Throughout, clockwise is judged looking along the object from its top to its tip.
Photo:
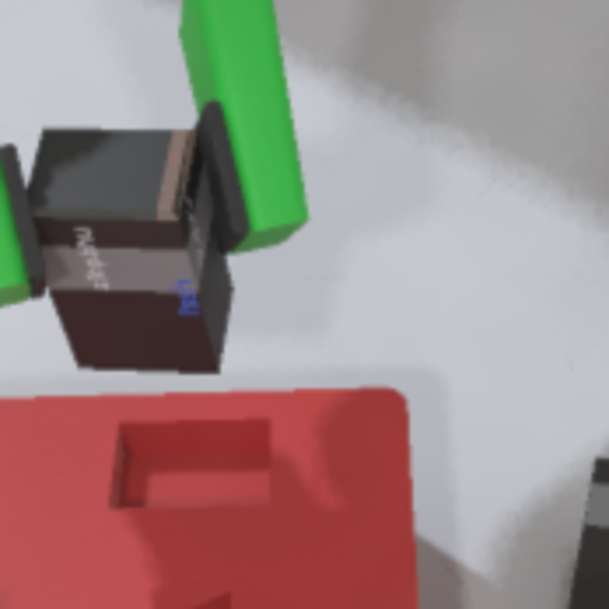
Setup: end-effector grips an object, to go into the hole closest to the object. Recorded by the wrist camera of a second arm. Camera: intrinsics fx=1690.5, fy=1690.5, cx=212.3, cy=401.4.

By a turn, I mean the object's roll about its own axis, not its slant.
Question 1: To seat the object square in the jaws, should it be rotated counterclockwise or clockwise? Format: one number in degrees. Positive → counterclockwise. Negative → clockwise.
23

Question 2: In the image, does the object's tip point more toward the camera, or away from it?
away
